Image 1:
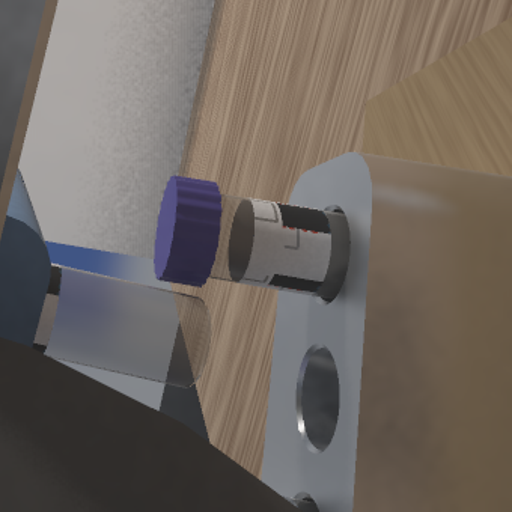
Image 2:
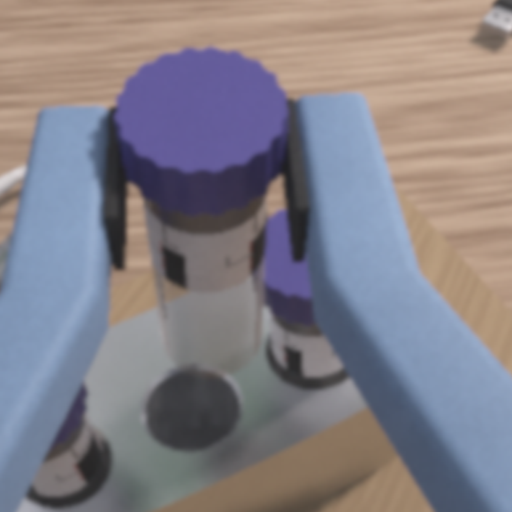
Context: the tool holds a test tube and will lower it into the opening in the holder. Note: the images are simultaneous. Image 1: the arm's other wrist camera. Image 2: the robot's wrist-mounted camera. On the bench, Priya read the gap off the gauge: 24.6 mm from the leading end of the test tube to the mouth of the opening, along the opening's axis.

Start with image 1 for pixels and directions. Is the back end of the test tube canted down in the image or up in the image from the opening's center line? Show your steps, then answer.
Leading end at [195, 342]
20 mm back along its center line: [95, 320]
If it were straight, that would be at [92, 324]
The difference has a component of 4.5 px up in the image
At about 5.34 px/mm, that's 4.5 / 5.34 = 0.8 mm
Its back end leans asin(0.8 / 20) = 2° that way, so its leading end points down in the image
=> Up
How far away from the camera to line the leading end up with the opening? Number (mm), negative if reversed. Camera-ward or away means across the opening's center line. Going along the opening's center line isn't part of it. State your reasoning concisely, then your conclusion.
Image 1: leading end at [195, 342], opening at [316, 396]
Image 2: leading end at [211, 336], opening at [191, 406]
Let g be the gap along the axis, d the offset away from image 1's camera, and s the offset downward in image 1
s ≈ -6.0 mm
In image 1 it looks 21.5 mm out along the axis: 0.93 g + 0.38 d + 0.01 s = 21.5
In image 2 it looks 11.0 mm out along the axis: 0.5 g + 0.84 d - 0.23 s = 11.0
Solving: g = 24.4 mm, d = -3.1 mm
=> 3.1
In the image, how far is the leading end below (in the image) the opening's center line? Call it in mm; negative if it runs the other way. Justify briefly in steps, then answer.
Leading end at [195, 342], opening at [316, 396]
Gap along the axis ≈ 24.6 mm
Pushed straight in, it lands at [324, 365]
Its miss has a component of 32.7 px up in the image
Scale that way ≈ 5.46 px/mm
Offset = 32.7 / 5.46 = 6.0 mm
=> -6.0
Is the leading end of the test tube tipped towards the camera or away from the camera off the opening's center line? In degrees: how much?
Away, 6 degrees
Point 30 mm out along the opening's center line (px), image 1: [160, 369]
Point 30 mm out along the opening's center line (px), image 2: [168, 323]
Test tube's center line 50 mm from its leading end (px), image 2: [203, 150]
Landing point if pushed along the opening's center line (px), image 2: [226, 404]
